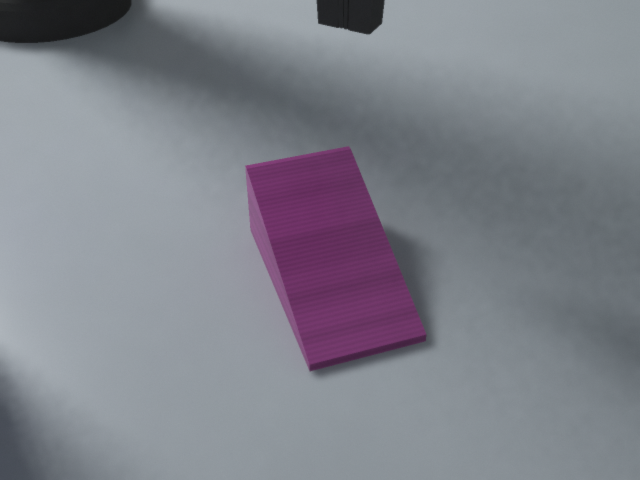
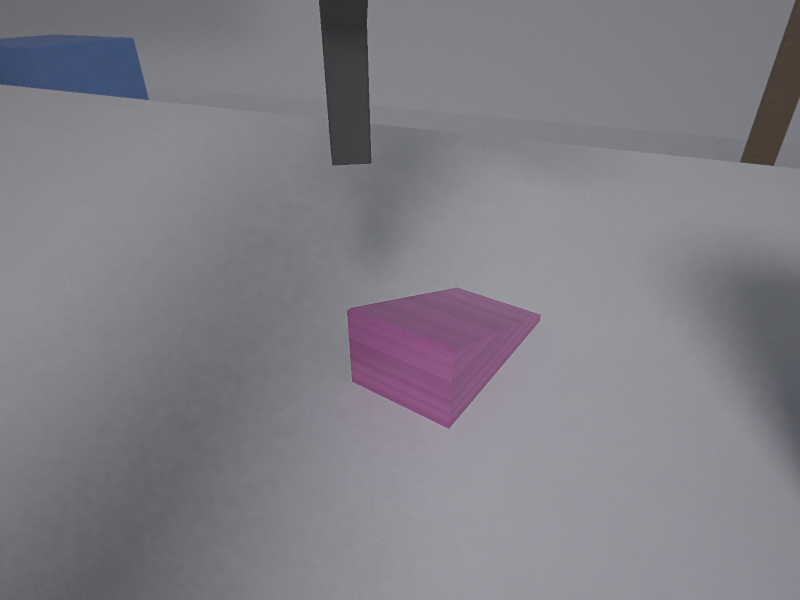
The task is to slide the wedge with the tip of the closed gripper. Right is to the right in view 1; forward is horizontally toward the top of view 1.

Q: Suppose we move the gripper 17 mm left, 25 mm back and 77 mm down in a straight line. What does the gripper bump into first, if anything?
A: The wedge
